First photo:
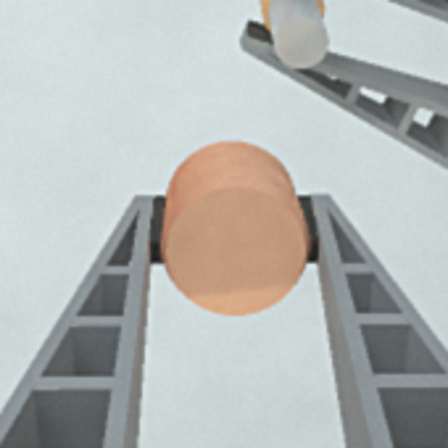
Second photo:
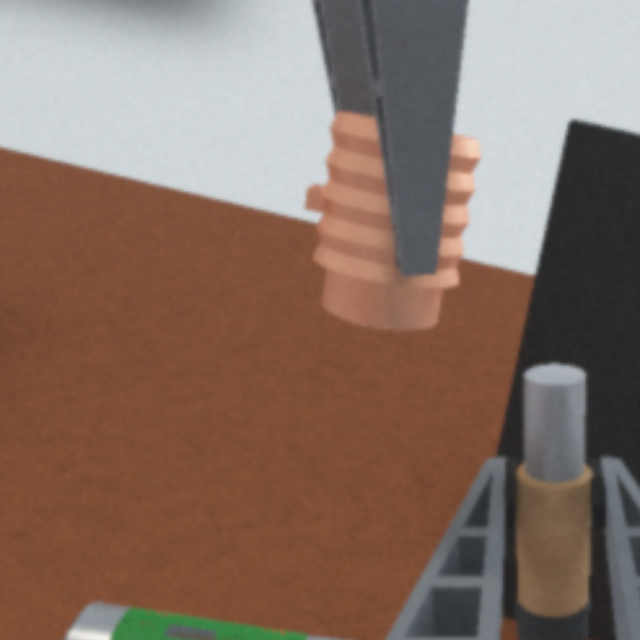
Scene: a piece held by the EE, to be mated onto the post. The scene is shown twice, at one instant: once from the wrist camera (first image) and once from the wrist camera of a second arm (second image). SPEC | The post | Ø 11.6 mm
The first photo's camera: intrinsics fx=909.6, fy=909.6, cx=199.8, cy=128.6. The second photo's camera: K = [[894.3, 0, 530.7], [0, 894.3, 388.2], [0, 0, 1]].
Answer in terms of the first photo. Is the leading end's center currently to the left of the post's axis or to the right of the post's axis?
Left
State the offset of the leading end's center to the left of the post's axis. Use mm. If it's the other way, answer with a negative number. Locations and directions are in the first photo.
19.4
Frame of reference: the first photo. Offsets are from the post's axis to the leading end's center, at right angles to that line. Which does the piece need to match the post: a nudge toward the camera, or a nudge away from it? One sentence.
It needs a nudge toward the camera.
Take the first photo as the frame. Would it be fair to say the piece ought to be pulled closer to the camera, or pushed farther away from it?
pulled
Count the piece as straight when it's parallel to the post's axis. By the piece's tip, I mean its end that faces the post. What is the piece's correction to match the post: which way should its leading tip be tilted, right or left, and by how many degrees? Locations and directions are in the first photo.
Right, 2.1 degrees
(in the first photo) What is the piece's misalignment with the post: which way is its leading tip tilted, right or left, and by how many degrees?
Left, 2.1 degrees
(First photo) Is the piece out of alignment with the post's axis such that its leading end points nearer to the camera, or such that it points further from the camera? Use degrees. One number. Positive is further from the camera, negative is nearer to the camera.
11.8
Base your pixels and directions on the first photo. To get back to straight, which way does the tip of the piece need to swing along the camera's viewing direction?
Toward the camera
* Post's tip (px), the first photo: [301, 43]
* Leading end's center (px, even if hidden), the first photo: [229, 189]
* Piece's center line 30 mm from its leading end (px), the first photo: [234, 242]
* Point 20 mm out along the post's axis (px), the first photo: [311, 81]
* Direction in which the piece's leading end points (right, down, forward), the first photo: [0.00, -0.26, 0.97]
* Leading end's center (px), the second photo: [380, 314]
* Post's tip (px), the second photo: [555, 374]
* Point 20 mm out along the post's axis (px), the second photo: [556, 270]
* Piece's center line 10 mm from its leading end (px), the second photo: [388, 262]
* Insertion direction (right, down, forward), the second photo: [0.00, 0.94, 0.35]
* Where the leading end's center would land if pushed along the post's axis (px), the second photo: [383, 368]
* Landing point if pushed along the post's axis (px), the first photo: [228, 165]
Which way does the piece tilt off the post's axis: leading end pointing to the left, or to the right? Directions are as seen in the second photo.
Left
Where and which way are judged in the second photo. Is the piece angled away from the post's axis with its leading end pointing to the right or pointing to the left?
Left
